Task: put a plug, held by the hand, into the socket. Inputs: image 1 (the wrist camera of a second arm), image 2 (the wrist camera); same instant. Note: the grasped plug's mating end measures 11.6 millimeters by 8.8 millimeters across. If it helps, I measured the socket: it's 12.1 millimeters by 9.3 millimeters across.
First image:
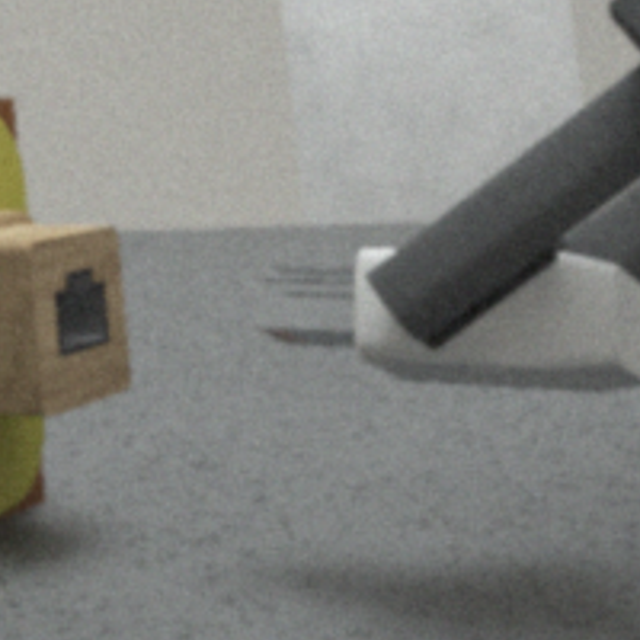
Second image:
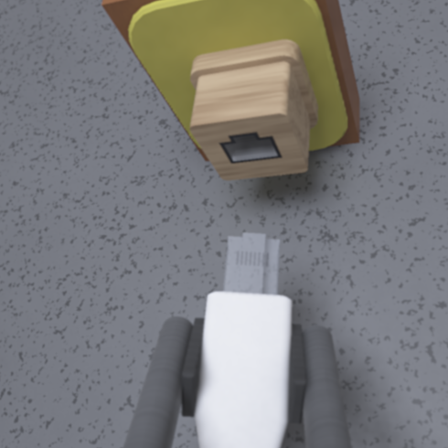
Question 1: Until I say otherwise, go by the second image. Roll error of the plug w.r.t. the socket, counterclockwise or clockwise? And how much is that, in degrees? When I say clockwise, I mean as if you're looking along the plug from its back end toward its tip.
clockwise, 20 degrees
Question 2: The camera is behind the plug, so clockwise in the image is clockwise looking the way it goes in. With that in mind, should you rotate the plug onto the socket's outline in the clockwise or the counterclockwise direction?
Rotate it in the counterclockwise direction.
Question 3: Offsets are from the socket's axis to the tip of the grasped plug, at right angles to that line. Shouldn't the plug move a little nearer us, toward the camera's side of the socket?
No
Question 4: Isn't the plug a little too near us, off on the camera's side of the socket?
Yes
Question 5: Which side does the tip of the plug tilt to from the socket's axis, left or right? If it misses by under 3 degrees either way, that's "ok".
ok
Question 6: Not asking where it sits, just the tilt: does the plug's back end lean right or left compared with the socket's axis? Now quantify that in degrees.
right, 1 degree
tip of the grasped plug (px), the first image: x=271, y=311
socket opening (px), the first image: x=82, y=317
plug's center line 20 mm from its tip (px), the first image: x=417, y=317
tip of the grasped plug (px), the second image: x=253, y=243
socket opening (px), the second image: x=251, y=150
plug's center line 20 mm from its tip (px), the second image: x=247, y=326
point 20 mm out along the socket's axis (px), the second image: x=243, y=218
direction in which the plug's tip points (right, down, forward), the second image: [0.05, -0.90, 0.44]
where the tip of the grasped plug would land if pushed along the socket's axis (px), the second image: x=263, y=144
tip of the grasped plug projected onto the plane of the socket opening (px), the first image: x=94, y=303
